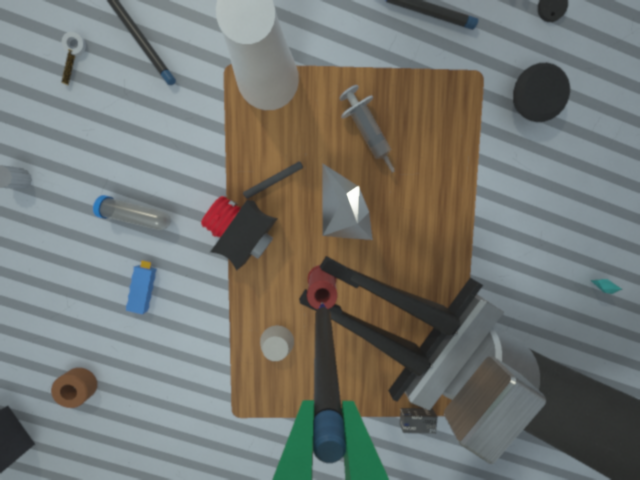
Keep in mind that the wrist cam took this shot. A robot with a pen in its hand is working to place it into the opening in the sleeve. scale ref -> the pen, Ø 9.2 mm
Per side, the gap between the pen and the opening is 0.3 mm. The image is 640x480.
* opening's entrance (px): (322, 295)
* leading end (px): (322, 302)
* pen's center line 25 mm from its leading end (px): (323, 320)
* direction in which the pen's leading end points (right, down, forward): [-0.01, -0.16, 0.99]
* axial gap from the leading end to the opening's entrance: 0 mm
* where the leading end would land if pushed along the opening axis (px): (322, 302)
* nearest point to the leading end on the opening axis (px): (322, 295)

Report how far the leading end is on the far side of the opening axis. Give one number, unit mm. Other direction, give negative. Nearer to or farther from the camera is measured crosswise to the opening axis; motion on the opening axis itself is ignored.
+5

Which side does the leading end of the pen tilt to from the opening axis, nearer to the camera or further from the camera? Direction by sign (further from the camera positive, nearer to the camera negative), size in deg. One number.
-1
